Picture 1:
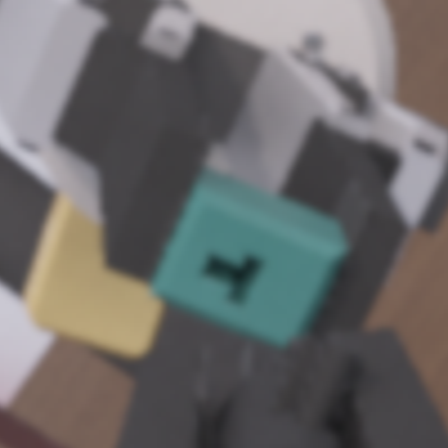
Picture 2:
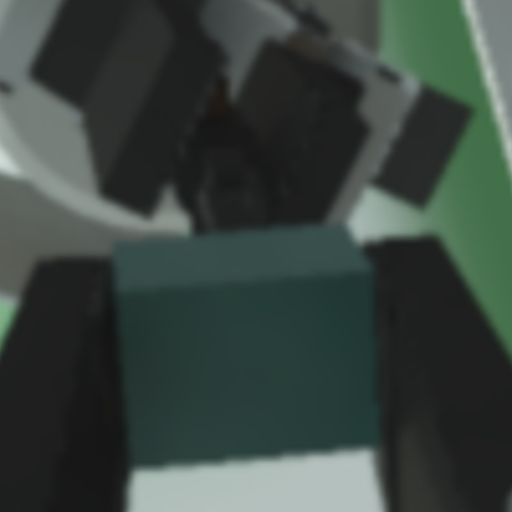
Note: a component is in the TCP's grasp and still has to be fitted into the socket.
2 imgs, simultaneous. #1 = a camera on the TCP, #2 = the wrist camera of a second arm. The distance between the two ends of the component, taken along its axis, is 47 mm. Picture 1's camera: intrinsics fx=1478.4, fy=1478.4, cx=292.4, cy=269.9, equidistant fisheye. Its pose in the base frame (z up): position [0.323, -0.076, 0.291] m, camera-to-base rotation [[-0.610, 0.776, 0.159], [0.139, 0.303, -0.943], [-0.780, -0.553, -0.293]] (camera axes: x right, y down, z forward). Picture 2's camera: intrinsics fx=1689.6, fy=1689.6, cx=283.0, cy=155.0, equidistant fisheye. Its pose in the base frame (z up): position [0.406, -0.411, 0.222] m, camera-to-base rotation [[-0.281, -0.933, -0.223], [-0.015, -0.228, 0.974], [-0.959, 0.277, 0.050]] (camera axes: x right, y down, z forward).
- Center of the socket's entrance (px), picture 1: [230, 275]
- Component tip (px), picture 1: [270, 354]
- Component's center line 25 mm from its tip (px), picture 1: [278, 430]
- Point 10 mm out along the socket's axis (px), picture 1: [230, 297]
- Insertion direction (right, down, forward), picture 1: [-0.05, -0.28, 0.96]
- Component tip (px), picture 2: [239, 225]
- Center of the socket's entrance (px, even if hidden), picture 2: [211, 305]
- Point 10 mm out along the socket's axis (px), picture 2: [204, 273]
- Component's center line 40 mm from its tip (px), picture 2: [209, 150]
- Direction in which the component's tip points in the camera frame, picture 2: [0.12, 0.20, -0.97]
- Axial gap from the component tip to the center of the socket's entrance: 25.8 mm
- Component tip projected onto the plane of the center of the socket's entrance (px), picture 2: [263, 301]
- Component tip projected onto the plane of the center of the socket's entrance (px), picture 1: [263, 289]
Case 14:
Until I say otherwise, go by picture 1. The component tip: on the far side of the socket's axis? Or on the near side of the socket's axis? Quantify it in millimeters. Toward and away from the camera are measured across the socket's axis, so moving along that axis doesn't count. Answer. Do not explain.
Far side, 2.3 mm
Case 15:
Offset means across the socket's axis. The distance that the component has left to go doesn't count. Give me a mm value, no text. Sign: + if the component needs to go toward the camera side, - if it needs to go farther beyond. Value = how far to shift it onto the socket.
2.3
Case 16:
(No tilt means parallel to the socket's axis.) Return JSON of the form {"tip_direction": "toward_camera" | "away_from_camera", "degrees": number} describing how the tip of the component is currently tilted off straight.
{"tip_direction": "away_from_camera", "degrees": 2.0}
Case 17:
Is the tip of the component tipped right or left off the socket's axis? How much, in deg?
0.0°
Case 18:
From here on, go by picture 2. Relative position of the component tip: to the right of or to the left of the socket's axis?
Right
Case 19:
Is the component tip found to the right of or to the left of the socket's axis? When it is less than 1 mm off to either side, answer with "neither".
Right
